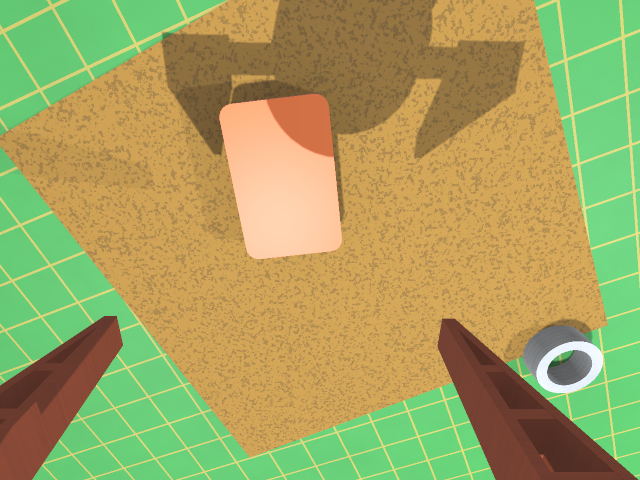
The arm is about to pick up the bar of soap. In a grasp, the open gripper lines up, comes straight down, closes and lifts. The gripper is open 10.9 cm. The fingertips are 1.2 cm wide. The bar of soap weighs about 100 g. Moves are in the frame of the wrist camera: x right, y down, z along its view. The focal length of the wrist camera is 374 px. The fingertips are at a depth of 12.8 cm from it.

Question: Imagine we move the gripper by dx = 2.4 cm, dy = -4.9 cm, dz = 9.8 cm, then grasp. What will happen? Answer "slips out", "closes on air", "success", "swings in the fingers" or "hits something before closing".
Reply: hits something before closing

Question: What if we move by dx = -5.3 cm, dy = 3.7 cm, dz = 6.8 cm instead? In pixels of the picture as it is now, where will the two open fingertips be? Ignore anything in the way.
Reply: (87, 370) and (297, 371)

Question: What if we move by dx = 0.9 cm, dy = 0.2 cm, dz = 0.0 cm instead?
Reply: (148, 337) and (467, 338)

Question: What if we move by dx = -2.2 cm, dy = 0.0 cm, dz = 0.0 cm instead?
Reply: (54, 330) and (375, 332)
